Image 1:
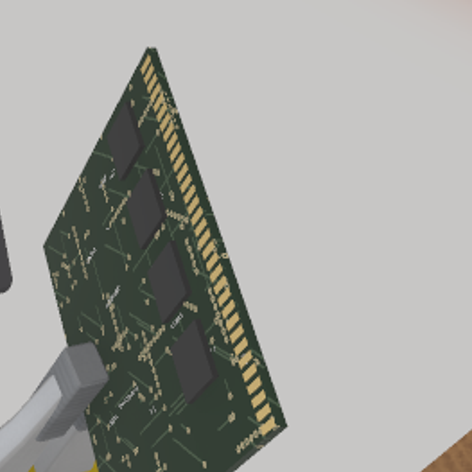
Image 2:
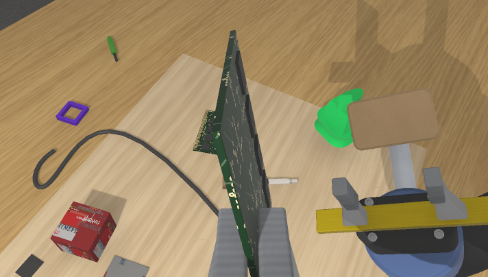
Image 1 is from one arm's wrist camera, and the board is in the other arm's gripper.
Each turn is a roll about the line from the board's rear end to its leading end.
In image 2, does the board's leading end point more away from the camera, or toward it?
Away
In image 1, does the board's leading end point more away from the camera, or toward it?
Toward
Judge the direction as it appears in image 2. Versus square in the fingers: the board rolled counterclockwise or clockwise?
Counterclockwise
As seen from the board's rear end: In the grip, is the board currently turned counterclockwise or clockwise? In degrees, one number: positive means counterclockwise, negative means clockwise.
9.8
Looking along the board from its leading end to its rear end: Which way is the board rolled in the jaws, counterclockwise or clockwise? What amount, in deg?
Clockwise, 9.8 degrees
